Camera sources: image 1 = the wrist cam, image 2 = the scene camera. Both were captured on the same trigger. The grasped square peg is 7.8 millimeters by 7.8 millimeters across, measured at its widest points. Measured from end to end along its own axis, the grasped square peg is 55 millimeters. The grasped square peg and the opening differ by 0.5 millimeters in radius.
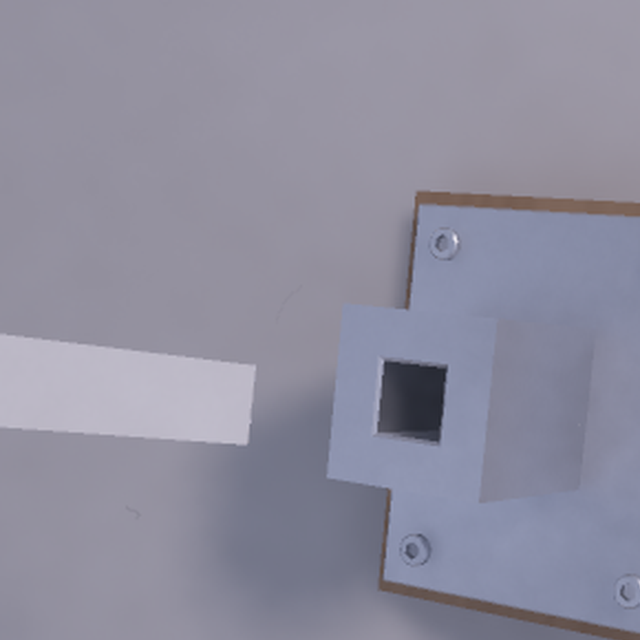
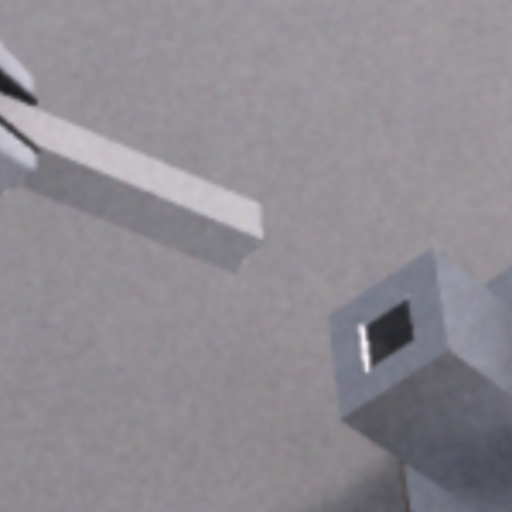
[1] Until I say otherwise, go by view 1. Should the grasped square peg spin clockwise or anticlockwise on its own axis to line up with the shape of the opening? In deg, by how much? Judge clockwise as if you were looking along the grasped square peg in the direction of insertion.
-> 2 degrees clockwise
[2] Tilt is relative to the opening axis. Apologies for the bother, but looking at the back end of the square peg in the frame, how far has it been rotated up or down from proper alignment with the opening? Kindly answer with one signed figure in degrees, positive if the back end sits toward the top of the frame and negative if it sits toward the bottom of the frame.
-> +5°
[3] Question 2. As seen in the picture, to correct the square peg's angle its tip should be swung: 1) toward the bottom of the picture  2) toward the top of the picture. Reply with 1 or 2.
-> 2
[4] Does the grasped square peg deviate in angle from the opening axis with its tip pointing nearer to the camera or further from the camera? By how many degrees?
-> 15 degrees nearer
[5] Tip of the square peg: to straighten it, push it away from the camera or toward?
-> Away
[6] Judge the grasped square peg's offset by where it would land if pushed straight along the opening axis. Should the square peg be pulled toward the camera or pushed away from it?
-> pulled
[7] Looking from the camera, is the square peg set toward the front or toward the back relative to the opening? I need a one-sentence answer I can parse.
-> It is set toward the back.
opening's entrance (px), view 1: (409, 400)
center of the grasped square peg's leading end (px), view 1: (229, 402)
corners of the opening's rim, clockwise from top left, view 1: (381, 360), (444, 367), (437, 442), (374, 433)
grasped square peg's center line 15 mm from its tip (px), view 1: (95, 389)
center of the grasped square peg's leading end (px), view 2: (248, 239)
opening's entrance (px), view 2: (386, 332)
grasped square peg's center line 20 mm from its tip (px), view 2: (133, 191)
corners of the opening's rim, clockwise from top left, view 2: (362, 325), (405, 297), (411, 339), (367, 367)
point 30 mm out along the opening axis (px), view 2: (263, 243)
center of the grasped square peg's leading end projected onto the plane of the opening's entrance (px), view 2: (383, 335)
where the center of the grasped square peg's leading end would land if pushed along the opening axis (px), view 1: (403, 401)
